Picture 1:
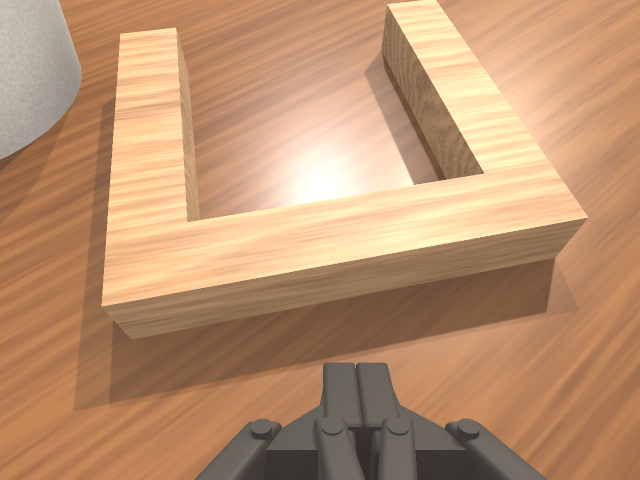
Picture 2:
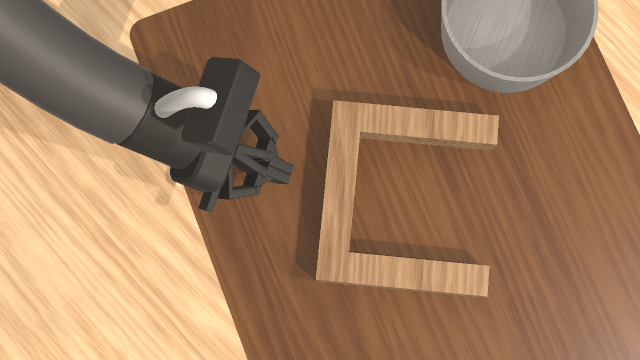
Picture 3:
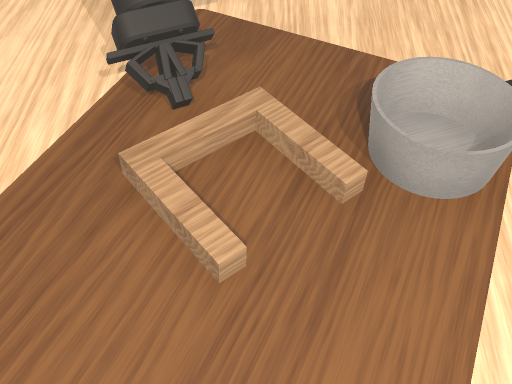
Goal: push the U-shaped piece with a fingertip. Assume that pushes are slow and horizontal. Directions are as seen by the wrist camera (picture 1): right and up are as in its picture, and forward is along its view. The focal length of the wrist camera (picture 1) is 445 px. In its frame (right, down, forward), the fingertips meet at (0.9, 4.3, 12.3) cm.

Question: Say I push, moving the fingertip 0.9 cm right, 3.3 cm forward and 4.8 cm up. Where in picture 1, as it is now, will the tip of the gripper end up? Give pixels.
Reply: (373, 225)

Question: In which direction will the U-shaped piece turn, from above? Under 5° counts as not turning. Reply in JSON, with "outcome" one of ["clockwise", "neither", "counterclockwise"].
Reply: {"outcome": "counterclockwise"}

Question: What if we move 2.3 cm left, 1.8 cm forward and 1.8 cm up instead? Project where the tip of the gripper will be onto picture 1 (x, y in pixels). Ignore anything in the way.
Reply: (276, 318)

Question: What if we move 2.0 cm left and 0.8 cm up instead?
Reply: (282, 368)

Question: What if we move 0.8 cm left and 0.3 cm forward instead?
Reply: (325, 392)
